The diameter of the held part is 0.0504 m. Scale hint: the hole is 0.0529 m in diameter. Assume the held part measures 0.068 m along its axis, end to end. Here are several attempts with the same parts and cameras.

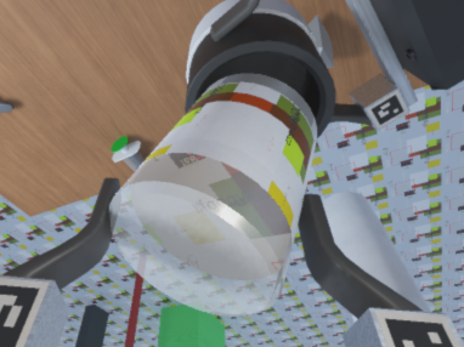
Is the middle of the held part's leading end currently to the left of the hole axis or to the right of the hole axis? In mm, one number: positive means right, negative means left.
-3.0

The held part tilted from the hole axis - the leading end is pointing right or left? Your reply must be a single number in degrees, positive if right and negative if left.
19

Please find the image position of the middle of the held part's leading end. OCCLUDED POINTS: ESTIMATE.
(253, 128)

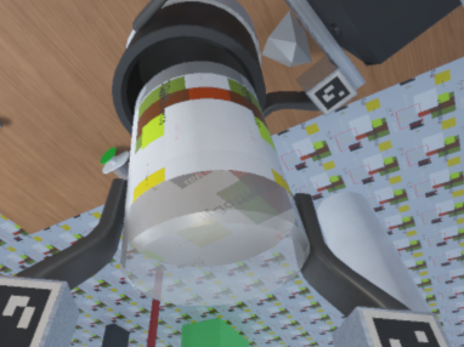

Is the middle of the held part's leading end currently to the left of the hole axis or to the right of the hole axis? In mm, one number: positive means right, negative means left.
4.0

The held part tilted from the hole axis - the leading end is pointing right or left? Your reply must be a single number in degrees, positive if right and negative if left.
-8

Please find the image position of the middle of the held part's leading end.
(196, 113)

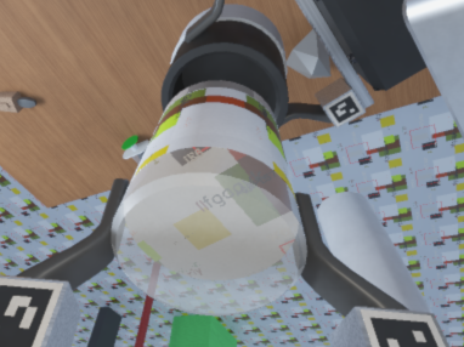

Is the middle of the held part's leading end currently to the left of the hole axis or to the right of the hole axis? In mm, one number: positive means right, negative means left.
-0.3

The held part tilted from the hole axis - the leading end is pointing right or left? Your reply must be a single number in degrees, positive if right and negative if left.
-1

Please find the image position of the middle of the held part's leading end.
(217, 134)
